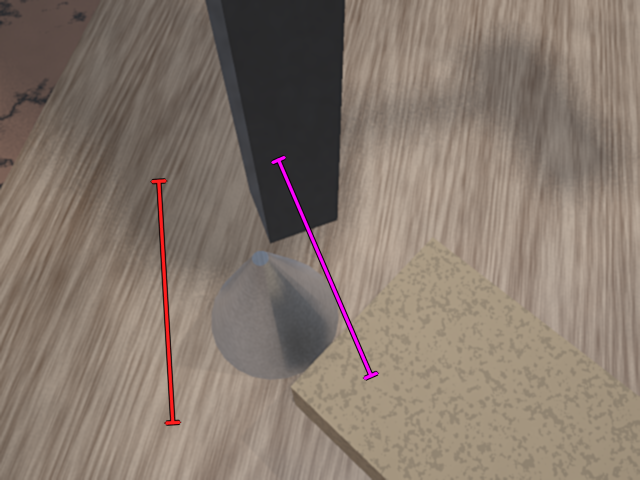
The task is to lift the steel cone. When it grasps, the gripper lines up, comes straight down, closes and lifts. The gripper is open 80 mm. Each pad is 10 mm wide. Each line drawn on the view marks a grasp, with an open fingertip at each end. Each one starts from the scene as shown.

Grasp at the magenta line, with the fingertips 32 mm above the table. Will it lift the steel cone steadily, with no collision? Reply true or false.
false

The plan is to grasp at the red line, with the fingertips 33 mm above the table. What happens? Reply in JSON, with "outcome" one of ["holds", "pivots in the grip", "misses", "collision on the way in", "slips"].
{"outcome": "misses"}
